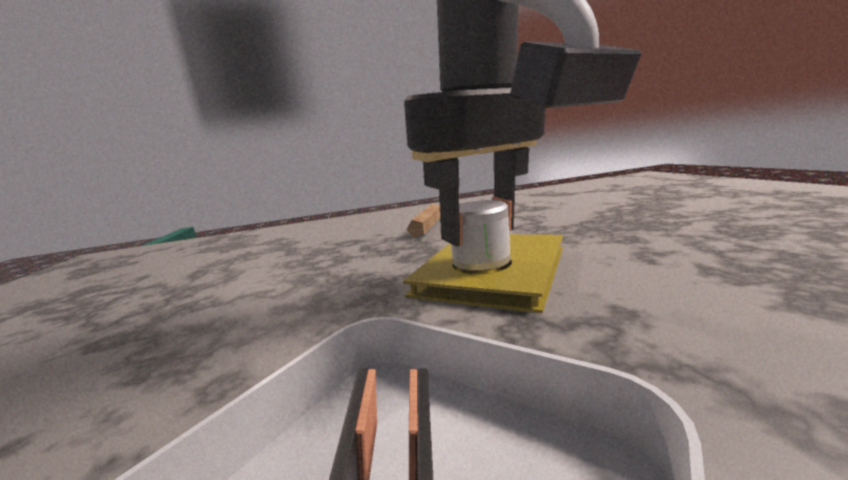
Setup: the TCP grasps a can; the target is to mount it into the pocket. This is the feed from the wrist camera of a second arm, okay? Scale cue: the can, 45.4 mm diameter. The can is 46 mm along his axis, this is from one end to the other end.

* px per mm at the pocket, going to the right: 1.3
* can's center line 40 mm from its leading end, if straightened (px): [477, 212]
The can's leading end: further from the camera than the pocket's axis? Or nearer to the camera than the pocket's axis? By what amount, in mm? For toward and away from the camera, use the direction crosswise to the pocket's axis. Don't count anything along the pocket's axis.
Hard to tell from this view: somewhere between 3.0 mm nearer and 7.0 mm further. I'd look again from closer, or from another side.
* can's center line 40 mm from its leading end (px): [477, 212]
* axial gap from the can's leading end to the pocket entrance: 1.7 mm
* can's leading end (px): [481, 261]
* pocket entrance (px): [481, 262]
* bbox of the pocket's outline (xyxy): [451, 253, 512, 274]
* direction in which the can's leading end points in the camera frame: [0.13, 0.95, 0.28]
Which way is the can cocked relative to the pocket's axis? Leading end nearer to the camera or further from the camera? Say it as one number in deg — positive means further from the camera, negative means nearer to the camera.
0
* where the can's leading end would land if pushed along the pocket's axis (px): [481, 263]
